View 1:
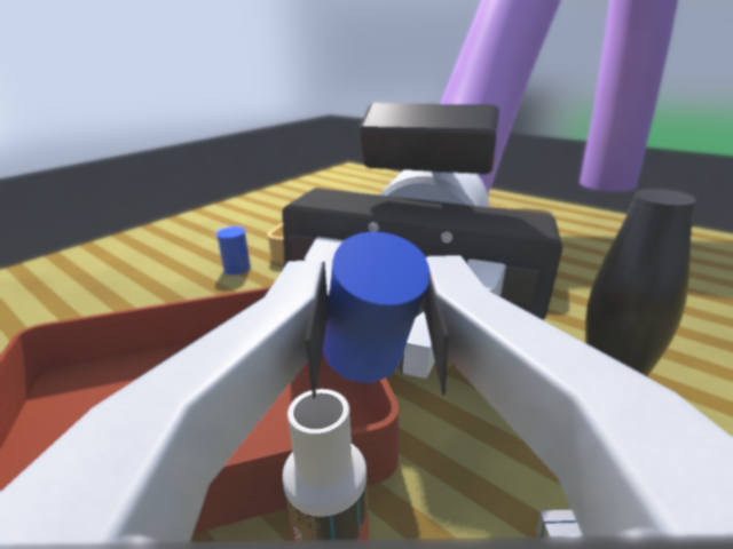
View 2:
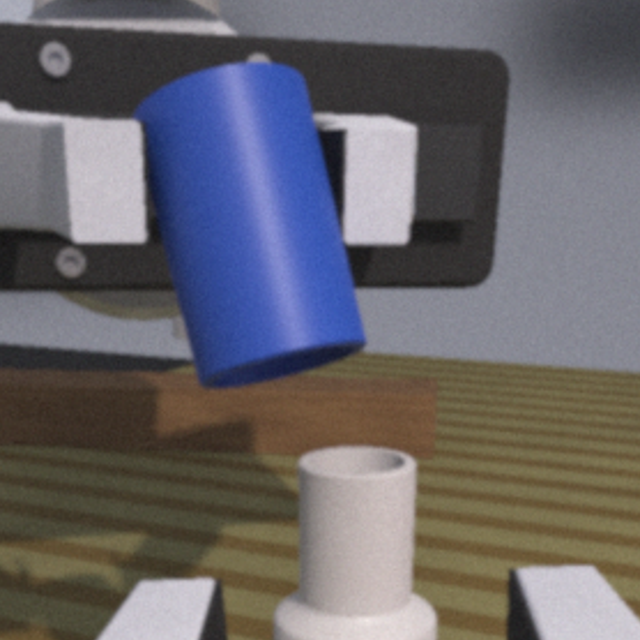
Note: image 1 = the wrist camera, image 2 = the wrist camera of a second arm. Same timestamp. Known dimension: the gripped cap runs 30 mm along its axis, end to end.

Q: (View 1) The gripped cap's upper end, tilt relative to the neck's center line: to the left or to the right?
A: Right
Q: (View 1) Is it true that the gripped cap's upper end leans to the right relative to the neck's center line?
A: Yes
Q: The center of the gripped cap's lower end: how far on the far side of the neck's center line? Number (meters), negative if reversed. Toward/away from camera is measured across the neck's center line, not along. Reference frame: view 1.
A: 0.0063
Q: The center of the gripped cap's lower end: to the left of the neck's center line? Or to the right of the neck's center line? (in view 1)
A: Right
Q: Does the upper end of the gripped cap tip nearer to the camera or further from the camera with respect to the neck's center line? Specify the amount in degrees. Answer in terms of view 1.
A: Nearer, 20°
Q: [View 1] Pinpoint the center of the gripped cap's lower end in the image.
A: [362, 347]
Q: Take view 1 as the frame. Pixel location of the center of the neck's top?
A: [318, 410]
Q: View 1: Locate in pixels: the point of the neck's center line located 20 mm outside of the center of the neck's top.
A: [311, 346]
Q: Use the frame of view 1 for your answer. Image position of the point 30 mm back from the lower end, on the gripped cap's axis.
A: [381, 266]
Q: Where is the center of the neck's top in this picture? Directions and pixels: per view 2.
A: [357, 460]
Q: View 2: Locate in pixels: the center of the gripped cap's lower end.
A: [284, 367]
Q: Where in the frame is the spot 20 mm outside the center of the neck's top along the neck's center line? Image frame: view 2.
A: [359, 303]
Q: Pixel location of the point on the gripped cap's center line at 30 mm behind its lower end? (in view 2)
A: [219, 108]
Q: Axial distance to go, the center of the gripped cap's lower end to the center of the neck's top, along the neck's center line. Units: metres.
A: 0.0138 m
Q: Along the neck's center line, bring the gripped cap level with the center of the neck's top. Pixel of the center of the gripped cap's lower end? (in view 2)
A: [285, 481]
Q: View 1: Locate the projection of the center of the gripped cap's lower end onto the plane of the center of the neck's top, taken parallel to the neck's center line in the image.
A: [364, 388]
